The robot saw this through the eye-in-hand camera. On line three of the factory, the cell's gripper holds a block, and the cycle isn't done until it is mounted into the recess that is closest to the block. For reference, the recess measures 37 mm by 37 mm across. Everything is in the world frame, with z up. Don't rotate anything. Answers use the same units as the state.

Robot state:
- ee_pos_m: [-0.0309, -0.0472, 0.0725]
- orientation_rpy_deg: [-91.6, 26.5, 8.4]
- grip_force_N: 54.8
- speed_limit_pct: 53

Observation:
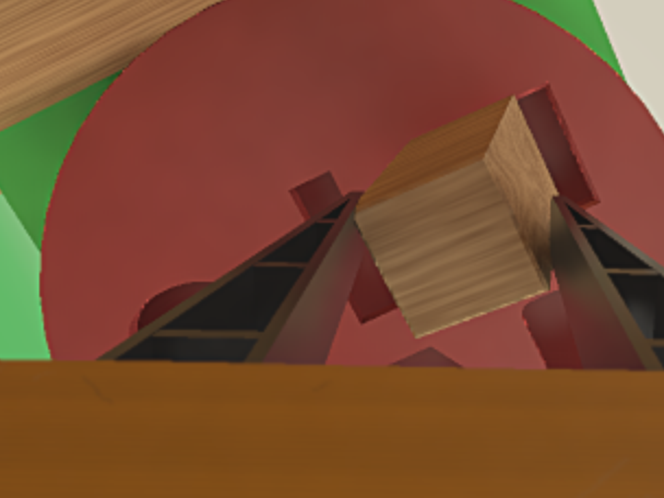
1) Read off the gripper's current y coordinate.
-0.0472 m
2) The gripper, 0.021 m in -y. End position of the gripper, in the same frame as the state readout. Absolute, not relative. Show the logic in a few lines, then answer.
Now at [-0.0309, -0.0472, 0.0725]
Move by [0.0000, -0.0210, 0.0000]
x: -0.0309 + 0.0000 = -0.0309
y: -0.0472 - 0.0210 = -0.0682
z: 0.0725 + 0.0000 = 0.0725
Answer: [-0.0309, -0.0682, 0.0725]
